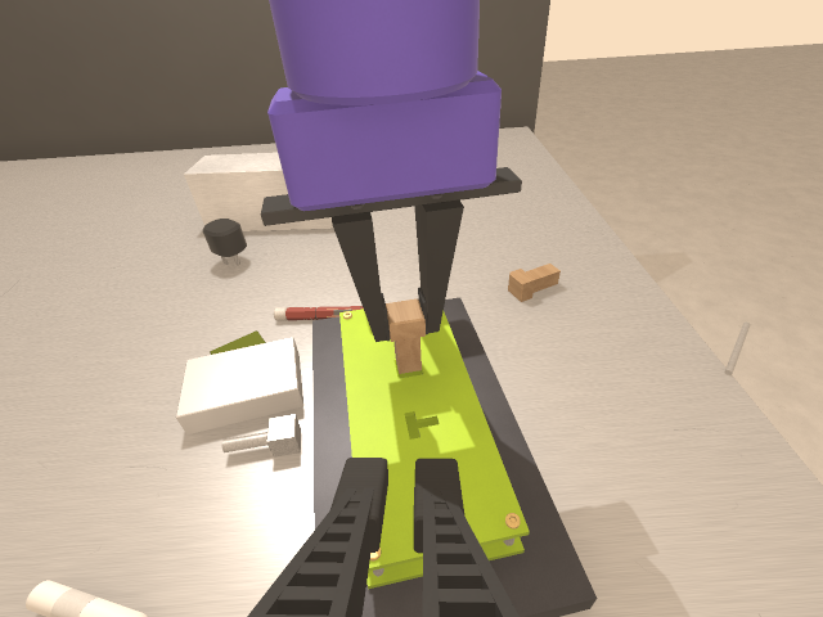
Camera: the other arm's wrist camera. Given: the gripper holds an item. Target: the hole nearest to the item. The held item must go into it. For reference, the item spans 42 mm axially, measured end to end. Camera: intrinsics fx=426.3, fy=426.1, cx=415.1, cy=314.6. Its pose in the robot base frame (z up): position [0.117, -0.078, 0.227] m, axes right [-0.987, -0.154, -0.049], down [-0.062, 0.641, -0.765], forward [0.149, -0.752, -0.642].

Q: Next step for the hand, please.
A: It's lined up and straight, so guide it straight in.

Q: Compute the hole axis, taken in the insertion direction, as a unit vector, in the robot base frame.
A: [0.00, 0.00, -1.00]

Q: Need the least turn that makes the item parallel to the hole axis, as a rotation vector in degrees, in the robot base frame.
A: [0, 0, 0]

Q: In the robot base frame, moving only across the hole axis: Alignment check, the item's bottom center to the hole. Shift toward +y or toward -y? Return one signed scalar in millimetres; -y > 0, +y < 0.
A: 0

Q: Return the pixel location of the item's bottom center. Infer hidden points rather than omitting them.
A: [408, 364]

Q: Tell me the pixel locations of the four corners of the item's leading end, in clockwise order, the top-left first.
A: [396, 359], [416, 355], [420, 370], [400, 373]

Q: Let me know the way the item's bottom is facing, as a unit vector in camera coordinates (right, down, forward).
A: [0.05, 0.77, 0.64]

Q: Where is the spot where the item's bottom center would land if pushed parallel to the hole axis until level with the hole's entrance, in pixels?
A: [408, 367]

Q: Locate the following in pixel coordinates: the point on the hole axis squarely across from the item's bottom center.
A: [408, 364]
